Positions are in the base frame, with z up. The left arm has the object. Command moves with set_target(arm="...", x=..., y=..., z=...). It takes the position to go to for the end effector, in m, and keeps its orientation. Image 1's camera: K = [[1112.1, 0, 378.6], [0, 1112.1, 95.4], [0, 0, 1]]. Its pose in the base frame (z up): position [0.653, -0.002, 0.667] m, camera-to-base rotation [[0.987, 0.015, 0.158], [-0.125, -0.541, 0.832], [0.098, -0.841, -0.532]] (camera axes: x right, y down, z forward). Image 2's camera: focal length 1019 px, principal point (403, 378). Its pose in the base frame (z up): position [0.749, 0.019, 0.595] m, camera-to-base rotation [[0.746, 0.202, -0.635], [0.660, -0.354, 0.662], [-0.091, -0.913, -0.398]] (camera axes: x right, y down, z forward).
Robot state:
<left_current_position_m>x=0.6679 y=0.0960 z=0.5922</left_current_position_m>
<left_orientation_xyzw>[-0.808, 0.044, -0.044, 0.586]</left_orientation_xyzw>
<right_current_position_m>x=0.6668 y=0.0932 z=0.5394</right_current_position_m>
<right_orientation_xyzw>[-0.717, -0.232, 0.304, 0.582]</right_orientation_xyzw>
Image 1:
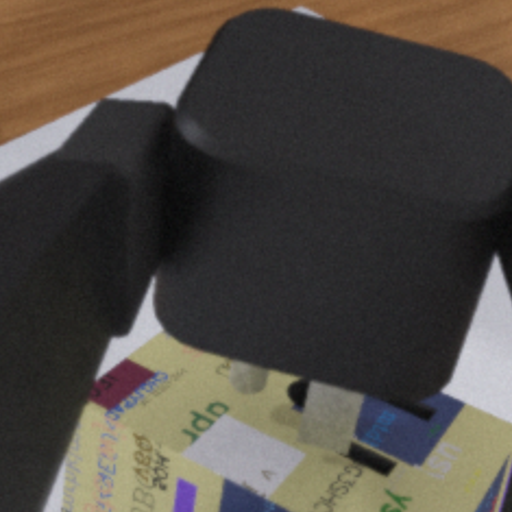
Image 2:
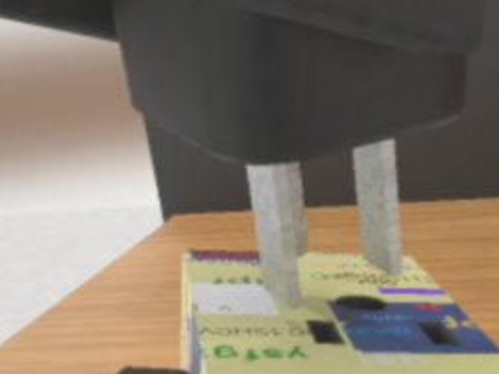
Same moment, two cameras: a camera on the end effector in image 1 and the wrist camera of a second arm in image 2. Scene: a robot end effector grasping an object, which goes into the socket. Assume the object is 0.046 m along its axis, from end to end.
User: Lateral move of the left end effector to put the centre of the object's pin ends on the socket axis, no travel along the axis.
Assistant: set_target(arm="left", x=0.6761, y=0.0977, z=0.5911)
